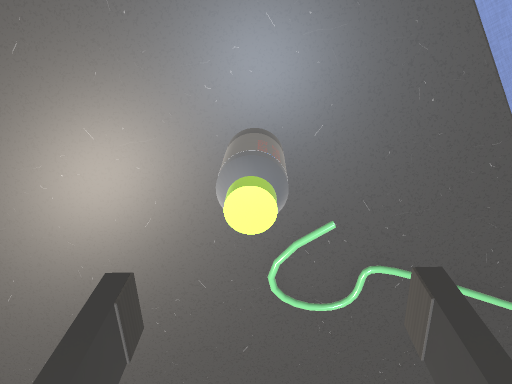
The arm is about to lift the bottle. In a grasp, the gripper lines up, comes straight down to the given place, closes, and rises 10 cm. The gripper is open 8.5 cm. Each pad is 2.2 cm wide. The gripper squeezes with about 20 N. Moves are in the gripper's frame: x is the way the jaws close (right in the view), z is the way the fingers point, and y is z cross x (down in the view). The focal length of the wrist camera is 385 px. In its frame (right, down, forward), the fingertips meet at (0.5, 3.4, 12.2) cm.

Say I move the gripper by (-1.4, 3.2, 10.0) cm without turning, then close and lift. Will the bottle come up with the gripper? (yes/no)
no

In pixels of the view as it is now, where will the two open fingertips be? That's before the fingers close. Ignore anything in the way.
(175, 235) and (319, 232)

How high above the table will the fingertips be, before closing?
7.4 cm
